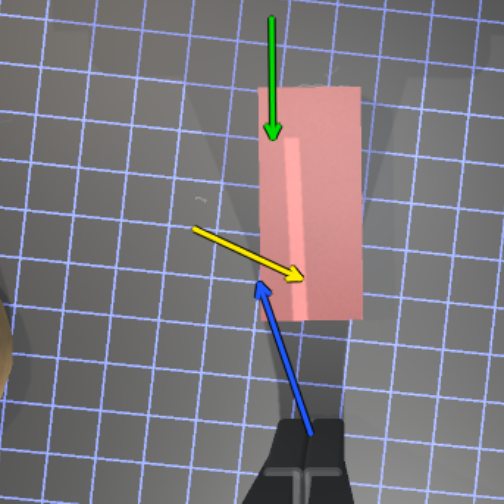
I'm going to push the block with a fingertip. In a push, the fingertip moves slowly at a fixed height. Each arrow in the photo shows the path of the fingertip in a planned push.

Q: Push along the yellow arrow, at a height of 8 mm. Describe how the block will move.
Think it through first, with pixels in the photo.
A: The push goes from (194, 229) to (300, 278).
In the photo, it goes mostly right.
The center of mass is at (313, 200).
The push's line passes below the center of mass.
Pushing right, below the center of mass, turns it counterclockwise.
Answer: It slides, and turns counterclockwise by about 30° (seen from above).
